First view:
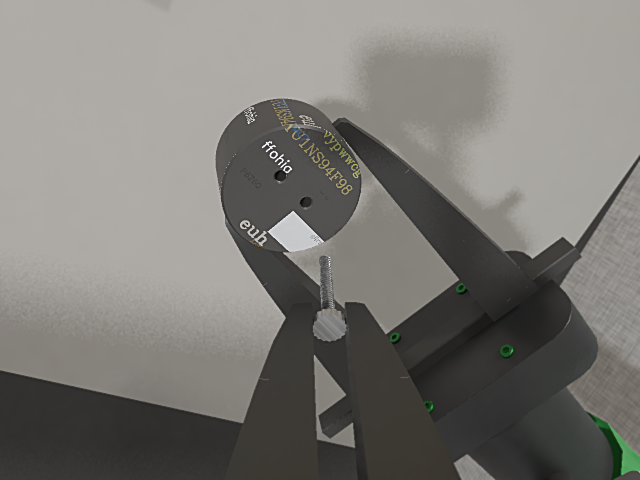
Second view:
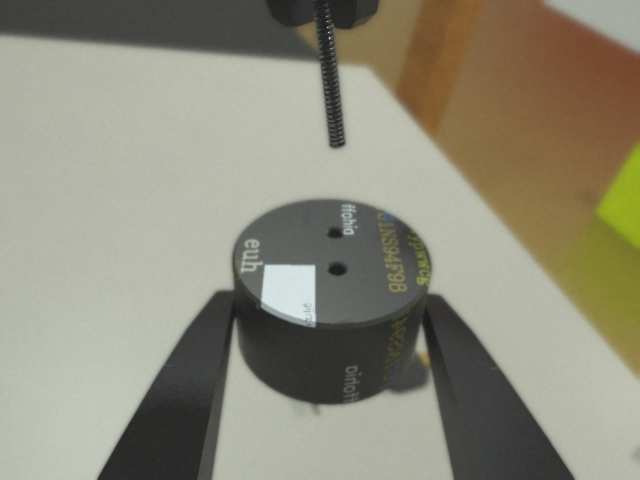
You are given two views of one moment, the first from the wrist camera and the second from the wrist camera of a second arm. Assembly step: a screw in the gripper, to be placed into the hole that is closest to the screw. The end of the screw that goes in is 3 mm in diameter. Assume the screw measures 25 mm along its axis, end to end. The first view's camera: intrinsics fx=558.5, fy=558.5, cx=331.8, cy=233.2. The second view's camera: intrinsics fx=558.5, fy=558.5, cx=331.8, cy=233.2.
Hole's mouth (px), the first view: (306, 203)
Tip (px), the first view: (324, 259)
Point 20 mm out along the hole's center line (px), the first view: (322, 240)
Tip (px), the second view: (337, 145)
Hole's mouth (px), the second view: (337, 268)
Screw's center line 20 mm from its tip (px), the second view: (323, 14)
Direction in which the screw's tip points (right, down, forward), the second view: [0.11, 0.85, 0.52]
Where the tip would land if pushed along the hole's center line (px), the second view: (329, 269)
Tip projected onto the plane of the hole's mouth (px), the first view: (303, 207)
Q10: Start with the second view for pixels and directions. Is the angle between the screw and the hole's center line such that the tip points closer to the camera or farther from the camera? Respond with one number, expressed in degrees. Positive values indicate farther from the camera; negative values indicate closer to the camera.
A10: -6
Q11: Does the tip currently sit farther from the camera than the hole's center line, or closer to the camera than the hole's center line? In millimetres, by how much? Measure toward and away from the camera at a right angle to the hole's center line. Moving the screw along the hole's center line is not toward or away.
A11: Closer, 0.5 mm
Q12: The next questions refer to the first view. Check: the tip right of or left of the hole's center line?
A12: Left
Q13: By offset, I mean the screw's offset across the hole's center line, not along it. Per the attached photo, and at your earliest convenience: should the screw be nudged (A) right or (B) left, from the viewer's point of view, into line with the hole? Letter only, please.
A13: A
